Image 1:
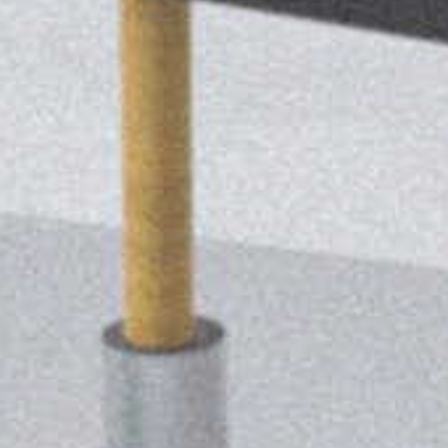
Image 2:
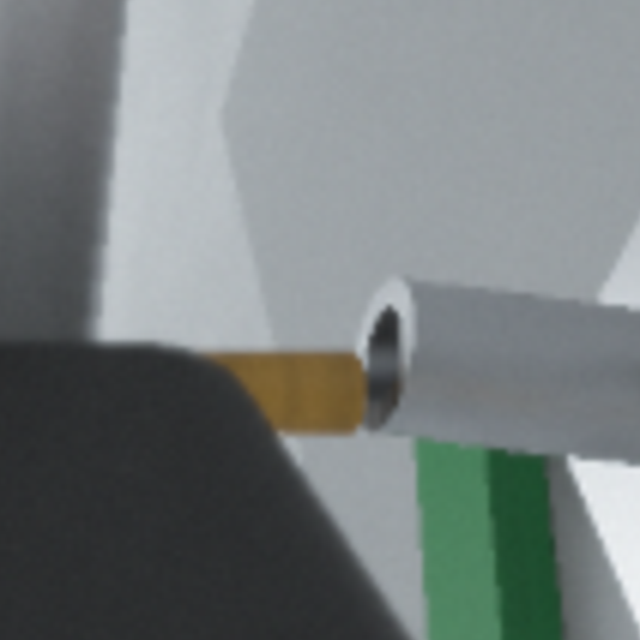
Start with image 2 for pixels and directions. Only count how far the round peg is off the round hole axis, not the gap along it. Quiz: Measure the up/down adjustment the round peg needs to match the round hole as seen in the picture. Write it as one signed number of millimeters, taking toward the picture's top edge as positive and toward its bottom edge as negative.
+3.4 mm

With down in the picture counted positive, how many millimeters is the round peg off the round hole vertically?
3.4 mm

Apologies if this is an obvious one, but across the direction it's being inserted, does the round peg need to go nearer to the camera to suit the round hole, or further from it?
nearer

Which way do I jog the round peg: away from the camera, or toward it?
toward

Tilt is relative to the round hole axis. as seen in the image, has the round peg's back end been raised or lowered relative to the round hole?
it's been lowered.
